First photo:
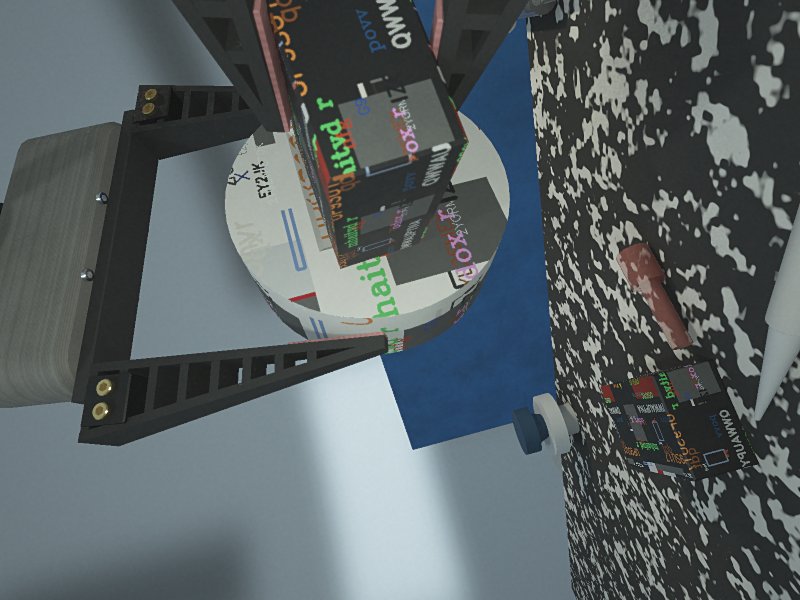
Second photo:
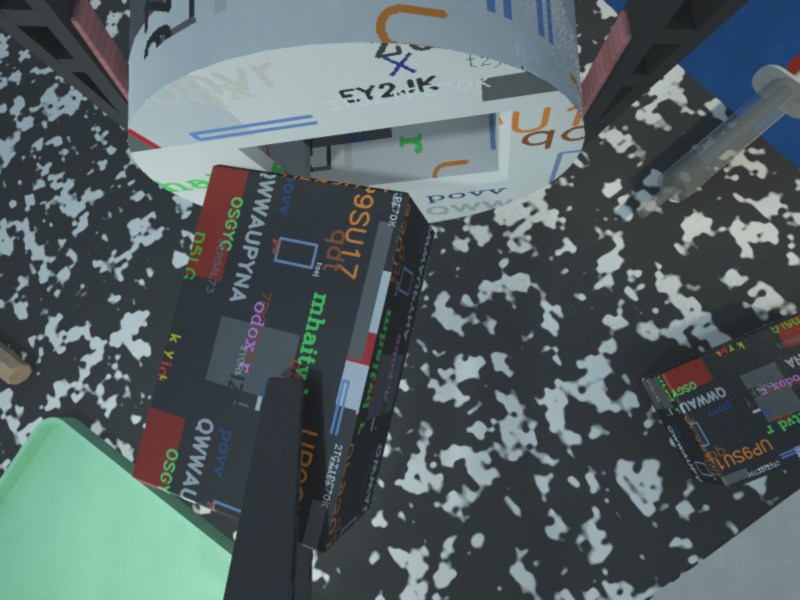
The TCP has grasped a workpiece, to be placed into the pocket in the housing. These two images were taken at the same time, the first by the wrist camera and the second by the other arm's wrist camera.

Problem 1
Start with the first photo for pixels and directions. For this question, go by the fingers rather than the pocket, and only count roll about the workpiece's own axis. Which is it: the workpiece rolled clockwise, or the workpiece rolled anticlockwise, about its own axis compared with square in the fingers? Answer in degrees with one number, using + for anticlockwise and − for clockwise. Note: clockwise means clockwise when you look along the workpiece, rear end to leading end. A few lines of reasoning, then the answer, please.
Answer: Across its leading end, its midline runs from (320, 205) to (395, 182)
Square in the fingers, that would run from (318, 192) to (397, 195)
So it's rolled about 21° anticlockwise
Final answer: 21
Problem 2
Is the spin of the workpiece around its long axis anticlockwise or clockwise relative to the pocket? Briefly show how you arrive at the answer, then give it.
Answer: Across its leading end, its midline runs from (320, 205) to (395, 182)
Matched to the pocket, that would run from (319, 203) to (395, 184)
So it's rolled about 3° anticlockwise
Final answer: anticlockwise
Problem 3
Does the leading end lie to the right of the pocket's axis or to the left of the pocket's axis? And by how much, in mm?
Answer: right, 1.5 mm
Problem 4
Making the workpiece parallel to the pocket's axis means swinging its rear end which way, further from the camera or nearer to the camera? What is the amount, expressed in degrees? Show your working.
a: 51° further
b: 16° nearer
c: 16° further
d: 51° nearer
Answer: Leading end at (358, 193)
50 mm back along its center line: (359, 111)
If it were straight, that would be at (346, 64)
The difference has a component of 41.8 px nearer to the camera
At about 3.11 px/mm, that's 41.8 / 3.11 = 13.4 mm
Its rear end leans asin(13.4 / 50) = 16° that way, so its leading end points further from the camera
Final answer: c
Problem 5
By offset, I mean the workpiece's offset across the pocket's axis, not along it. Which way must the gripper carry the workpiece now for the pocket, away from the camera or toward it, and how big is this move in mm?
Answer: Away from the camera, 13.3 mm.
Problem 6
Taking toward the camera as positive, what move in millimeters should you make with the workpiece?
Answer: -13.3 mm
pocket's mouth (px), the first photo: (352, 174)
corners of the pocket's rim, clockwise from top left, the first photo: (291, 132), (376, 113), (418, 220), (323, 245)
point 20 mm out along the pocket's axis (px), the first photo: (347, 133)
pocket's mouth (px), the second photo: (387, 166)
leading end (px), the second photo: (331, 198)
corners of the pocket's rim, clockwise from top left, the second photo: (251, 151), (500, 117), (499, 178), (311, 199)
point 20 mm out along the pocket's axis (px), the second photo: (390, 251)
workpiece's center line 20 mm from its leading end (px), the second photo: (311, 281)
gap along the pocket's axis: 6.4 mm
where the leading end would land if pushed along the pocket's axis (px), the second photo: (331, 171)
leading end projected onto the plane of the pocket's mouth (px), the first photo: (359, 205)
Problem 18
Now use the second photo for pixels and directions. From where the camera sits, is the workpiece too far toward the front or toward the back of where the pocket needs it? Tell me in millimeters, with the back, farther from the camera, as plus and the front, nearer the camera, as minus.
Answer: +2.6 mm
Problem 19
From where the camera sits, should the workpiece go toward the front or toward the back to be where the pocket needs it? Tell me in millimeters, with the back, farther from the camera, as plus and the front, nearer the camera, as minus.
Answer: -2.6 mm
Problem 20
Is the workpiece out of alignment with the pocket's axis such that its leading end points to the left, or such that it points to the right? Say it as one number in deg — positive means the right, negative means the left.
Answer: 15
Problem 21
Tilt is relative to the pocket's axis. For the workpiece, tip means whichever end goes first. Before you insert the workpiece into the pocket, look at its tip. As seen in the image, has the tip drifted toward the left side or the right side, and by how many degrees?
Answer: The right side, 15 degrees
